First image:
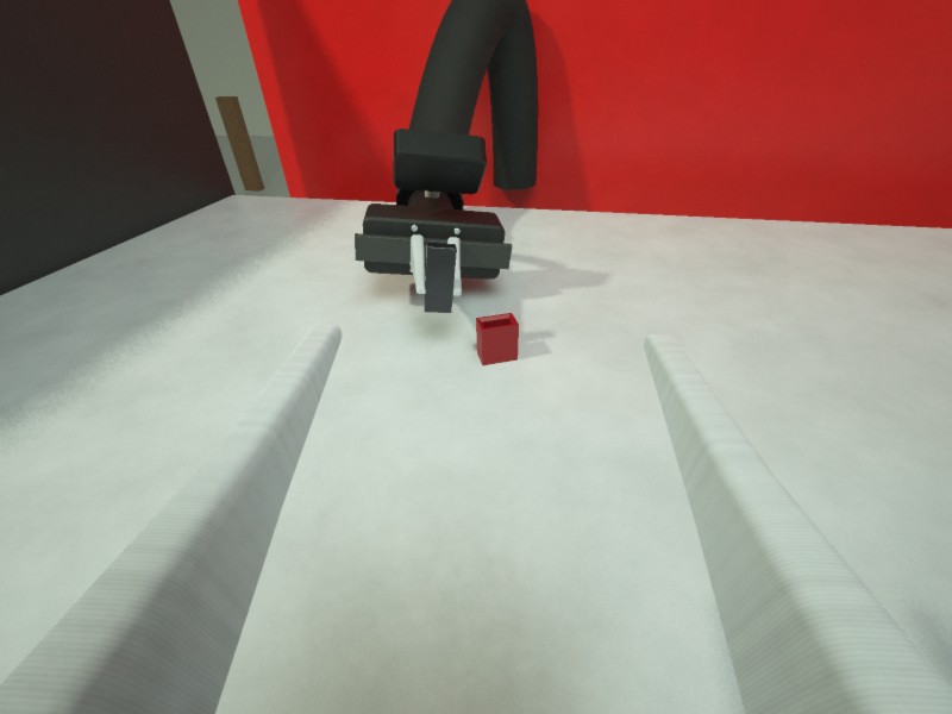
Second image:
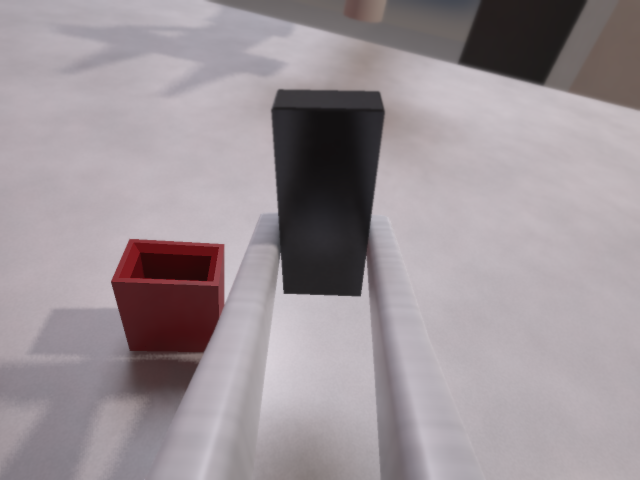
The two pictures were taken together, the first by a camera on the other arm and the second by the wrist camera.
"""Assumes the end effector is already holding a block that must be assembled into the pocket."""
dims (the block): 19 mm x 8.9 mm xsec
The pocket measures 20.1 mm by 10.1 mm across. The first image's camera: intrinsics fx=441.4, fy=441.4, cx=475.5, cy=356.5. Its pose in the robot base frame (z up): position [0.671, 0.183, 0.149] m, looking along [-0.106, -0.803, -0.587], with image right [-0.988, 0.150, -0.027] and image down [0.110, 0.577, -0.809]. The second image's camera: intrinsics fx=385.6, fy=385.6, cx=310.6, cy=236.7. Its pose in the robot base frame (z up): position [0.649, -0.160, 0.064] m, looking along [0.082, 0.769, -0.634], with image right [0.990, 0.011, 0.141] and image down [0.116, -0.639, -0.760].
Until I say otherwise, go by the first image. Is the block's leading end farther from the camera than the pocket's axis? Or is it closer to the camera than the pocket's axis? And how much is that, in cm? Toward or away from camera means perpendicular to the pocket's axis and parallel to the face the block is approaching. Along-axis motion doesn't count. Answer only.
Farther, 0.53 cm
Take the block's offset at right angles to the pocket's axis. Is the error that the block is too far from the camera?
Yes
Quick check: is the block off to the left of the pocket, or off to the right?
It's off to the left.
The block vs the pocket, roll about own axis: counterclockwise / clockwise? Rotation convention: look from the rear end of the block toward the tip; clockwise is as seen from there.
Clockwise
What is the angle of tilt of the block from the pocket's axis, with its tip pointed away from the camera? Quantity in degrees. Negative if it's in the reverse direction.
-2
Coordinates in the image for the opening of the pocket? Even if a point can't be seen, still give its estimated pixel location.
[497, 321]
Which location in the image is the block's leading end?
[437, 309]
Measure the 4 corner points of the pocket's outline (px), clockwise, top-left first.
[481, 319], [508, 315], [512, 322], [485, 326]
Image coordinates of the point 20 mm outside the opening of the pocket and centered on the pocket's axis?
[497, 296]
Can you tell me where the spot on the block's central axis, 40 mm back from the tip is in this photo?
[441, 256]
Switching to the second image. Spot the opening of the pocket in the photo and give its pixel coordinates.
[172, 261]
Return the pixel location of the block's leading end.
[322, 282]
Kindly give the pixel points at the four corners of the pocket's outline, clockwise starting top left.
[138, 247], [211, 251], [206, 276], [128, 272]
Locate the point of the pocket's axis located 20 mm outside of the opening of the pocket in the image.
[165, 202]
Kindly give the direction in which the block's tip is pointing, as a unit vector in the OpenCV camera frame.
[0.00, 0.76, 0.65]
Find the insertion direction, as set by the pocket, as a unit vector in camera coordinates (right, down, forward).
[-0.14, 0.76, 0.63]
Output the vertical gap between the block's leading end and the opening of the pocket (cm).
0.82 cm
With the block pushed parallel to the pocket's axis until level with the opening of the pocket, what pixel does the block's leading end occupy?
[317, 303]
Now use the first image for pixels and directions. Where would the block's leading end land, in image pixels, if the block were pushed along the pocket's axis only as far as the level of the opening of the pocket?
[438, 319]
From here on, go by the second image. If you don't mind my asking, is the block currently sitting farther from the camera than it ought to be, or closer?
closer
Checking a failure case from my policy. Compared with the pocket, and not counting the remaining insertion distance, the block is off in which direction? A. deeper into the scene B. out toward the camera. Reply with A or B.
B
